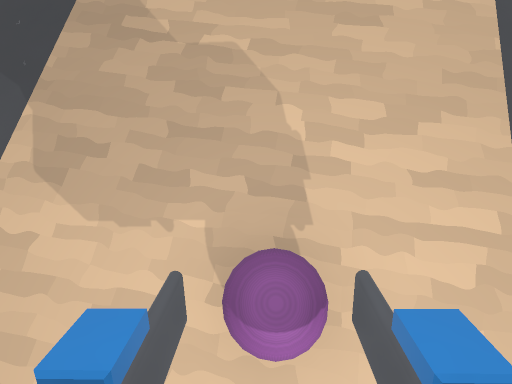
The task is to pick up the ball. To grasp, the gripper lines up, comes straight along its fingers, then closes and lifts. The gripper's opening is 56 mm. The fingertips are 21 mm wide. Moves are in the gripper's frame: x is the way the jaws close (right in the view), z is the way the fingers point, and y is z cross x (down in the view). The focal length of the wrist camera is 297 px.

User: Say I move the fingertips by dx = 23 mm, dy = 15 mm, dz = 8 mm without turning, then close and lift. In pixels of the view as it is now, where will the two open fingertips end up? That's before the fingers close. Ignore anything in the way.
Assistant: (255, 316) and (406, 317)

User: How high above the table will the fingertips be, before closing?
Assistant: 22 mm

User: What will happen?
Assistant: A finger hits the ball on the way in.

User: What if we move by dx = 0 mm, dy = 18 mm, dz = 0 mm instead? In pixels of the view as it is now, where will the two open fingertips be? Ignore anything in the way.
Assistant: (190, 339) and (349, 340)
